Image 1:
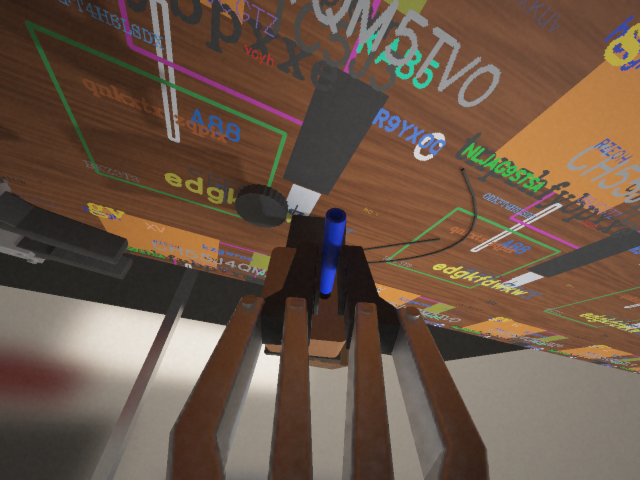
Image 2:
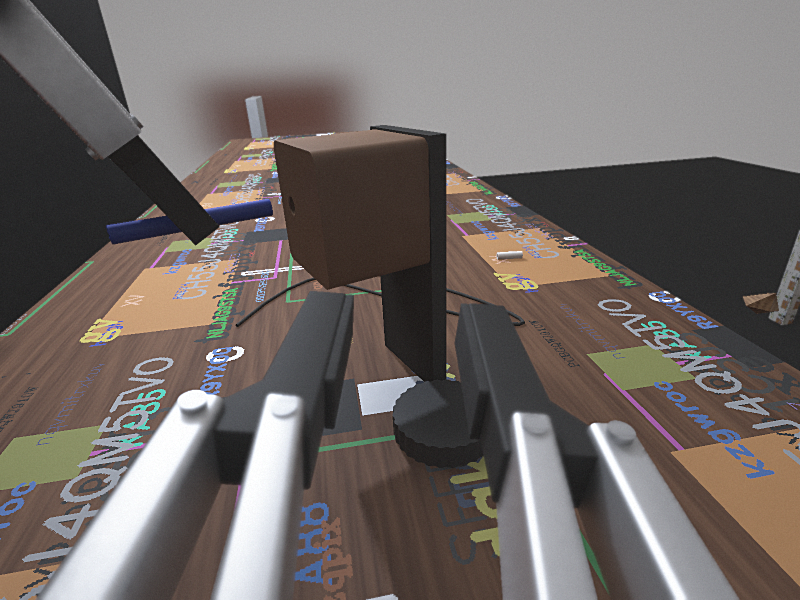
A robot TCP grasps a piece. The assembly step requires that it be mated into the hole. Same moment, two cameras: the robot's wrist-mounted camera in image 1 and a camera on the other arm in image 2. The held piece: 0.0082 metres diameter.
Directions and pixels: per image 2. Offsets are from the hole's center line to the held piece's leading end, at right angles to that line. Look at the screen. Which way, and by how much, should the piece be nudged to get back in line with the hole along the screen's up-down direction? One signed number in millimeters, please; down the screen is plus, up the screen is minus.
+1 mm
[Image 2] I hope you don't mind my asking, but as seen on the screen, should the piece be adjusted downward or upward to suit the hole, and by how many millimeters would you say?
Downward, 1 mm
